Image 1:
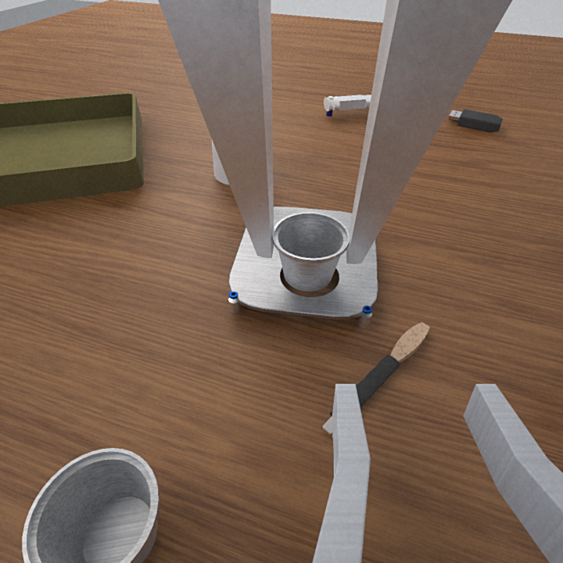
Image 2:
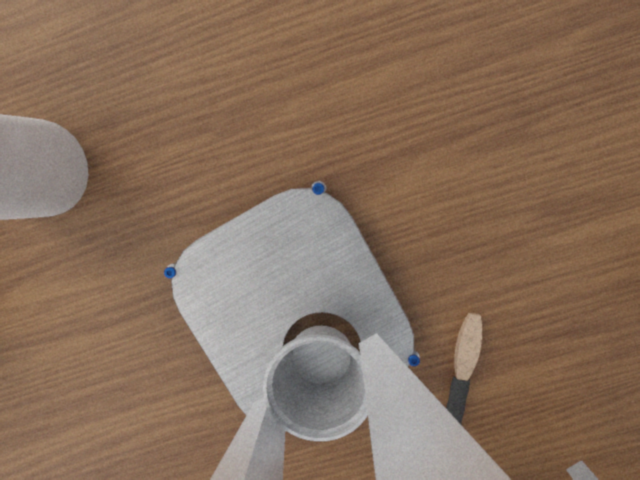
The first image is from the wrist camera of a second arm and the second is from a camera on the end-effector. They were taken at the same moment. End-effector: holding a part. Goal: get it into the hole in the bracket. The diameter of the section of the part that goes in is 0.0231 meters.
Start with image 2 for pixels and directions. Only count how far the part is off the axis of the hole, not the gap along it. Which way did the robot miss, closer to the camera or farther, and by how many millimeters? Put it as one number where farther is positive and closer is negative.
+1.4 mm
